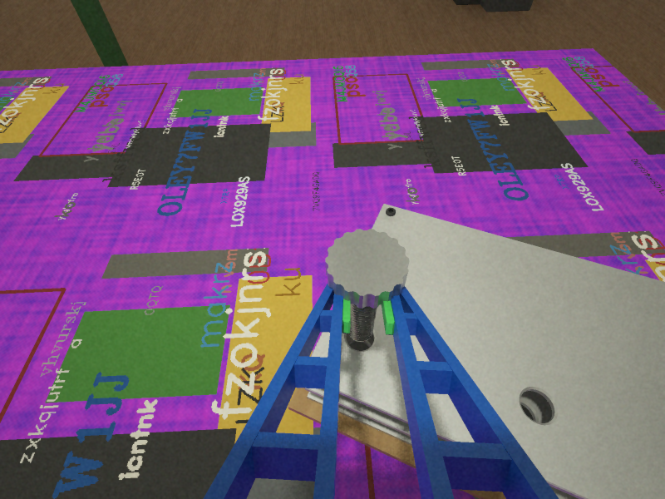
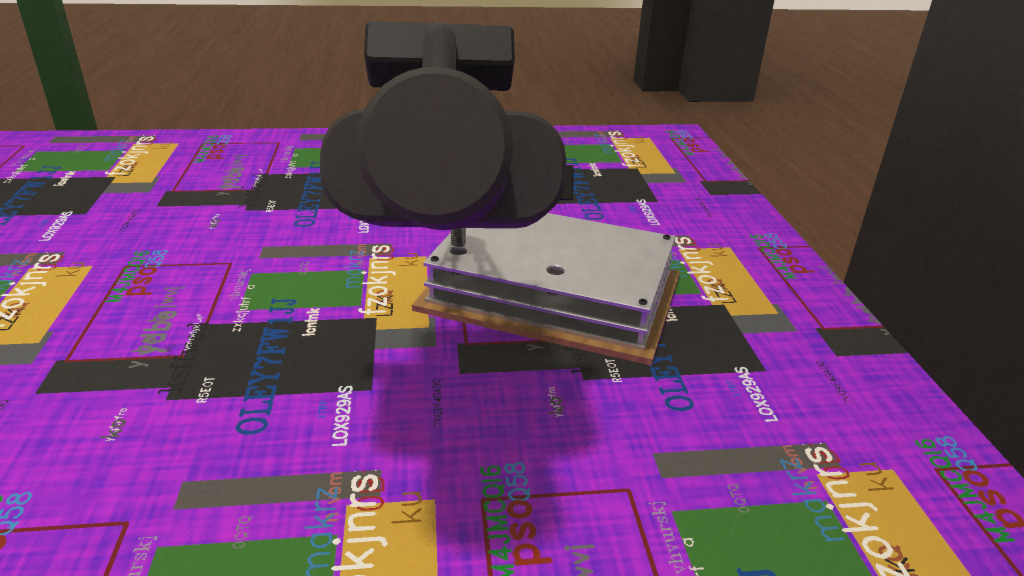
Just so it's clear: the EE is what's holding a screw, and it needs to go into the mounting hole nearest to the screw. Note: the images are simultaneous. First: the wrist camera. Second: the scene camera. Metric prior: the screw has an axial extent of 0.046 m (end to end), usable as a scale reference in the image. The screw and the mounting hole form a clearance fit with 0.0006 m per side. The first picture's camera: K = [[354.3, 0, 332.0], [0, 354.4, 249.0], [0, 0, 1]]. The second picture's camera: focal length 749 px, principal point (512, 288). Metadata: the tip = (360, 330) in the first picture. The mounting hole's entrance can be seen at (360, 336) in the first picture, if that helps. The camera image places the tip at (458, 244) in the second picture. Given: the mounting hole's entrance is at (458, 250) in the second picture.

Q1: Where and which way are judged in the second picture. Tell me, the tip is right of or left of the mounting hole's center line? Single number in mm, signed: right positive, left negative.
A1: -0.1
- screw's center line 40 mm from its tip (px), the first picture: (365, 271)
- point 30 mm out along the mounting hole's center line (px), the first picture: (364, 297)
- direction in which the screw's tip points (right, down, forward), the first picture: [0.02, 0.62, 0.79]
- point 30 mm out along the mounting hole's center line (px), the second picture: (458, 208)
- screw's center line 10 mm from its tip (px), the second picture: (458, 230)
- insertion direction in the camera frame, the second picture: [-0.03, 0.85, 0.53]
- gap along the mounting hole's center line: 4.1 mm
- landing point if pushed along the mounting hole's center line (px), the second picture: (458, 249)
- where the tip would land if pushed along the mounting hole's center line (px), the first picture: (359, 335)
